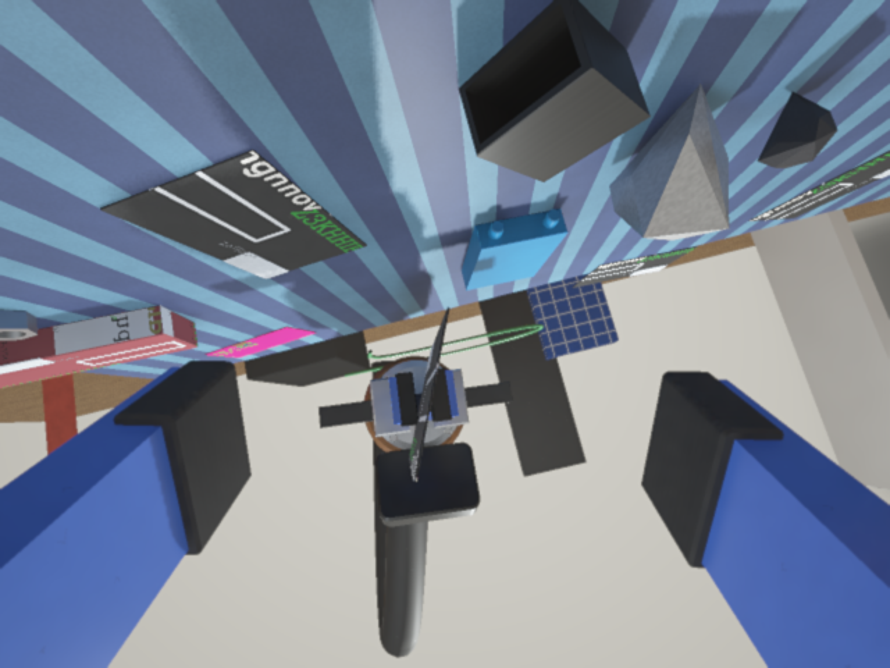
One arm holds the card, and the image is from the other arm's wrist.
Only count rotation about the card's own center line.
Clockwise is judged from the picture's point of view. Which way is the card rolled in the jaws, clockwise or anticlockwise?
clockwise
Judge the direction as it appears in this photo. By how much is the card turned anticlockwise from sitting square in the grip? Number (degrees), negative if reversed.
-18.5
